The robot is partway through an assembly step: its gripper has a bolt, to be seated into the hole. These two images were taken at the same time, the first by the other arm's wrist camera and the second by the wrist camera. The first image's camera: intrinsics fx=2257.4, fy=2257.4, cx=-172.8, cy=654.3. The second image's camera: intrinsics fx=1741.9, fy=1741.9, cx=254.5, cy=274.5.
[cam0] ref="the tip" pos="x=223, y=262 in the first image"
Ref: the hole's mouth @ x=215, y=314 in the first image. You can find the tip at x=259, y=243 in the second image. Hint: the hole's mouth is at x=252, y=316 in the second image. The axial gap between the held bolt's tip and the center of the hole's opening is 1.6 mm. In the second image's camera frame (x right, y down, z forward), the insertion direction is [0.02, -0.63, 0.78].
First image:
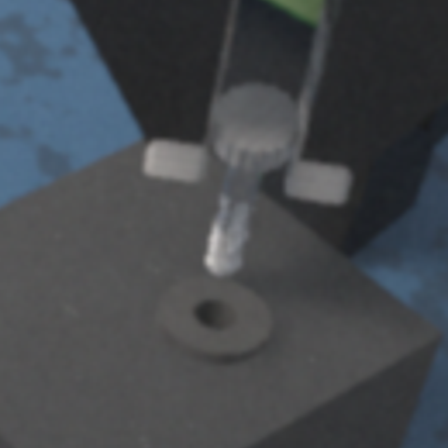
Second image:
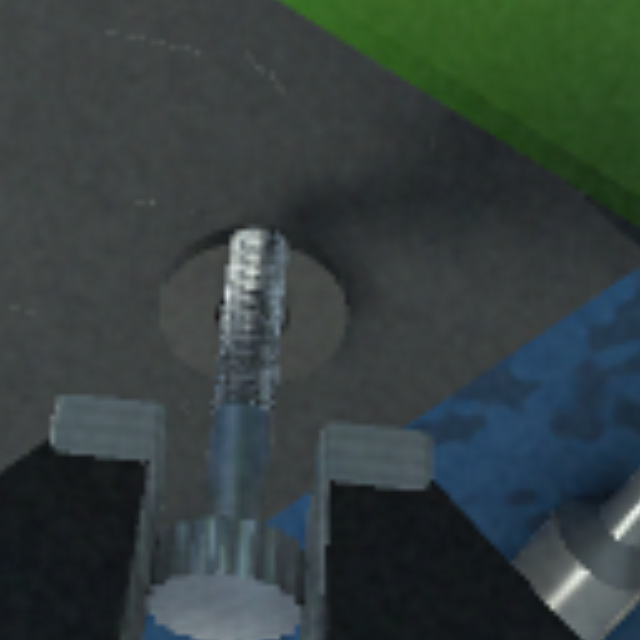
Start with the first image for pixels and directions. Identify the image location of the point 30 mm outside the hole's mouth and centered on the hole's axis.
x=271, y=111
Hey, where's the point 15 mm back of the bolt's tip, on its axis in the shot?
x=241, y=186
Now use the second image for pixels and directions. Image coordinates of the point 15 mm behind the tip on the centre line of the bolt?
x=241, y=430
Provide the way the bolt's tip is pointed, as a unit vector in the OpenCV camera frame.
[0.08, -0.80, 0.60]
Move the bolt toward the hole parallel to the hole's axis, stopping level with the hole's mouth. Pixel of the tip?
x=260, y=229
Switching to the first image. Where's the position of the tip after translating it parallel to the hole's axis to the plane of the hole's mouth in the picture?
x=220, y=272
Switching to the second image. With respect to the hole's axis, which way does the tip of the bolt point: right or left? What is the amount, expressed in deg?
3 degrees right
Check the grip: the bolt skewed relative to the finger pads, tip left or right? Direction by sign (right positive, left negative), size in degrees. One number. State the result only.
-1
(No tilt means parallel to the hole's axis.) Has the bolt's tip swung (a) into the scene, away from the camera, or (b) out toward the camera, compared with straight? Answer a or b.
b
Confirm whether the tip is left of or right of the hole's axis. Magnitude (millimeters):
0.3 mm right
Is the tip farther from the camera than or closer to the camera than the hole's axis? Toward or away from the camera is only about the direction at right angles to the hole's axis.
Closer
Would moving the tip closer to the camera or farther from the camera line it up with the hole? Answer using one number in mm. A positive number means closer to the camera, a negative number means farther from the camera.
-7.9
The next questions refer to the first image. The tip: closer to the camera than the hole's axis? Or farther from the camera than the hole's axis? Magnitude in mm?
7.9 mm farther
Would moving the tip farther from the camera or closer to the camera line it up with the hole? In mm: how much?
7.9 mm closer
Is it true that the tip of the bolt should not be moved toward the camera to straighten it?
No
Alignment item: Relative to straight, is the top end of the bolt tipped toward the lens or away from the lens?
The top end is tipped 15° toward the lens.
